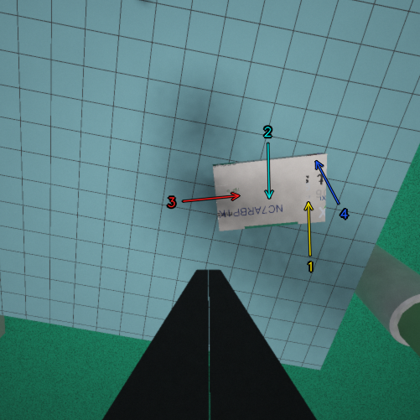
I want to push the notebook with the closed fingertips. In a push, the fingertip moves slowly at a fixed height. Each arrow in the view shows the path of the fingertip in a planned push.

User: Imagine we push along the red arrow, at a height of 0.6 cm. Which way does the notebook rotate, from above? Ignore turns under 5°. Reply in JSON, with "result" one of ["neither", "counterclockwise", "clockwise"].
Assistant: {"result": "neither"}
